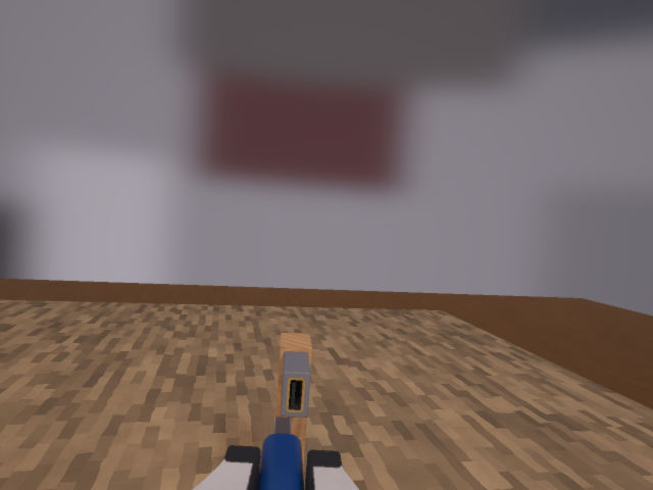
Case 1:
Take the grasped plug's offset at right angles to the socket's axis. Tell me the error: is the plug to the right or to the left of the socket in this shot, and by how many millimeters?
To the left, 4.8 millimeters
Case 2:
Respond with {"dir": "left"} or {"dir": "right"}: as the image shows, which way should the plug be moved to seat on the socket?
{"dir": "right"}
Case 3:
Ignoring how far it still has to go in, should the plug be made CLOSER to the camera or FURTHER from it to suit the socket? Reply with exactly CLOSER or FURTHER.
FURTHER
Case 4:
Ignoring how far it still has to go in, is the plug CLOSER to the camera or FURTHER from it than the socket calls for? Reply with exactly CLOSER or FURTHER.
CLOSER
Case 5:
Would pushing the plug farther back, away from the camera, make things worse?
No
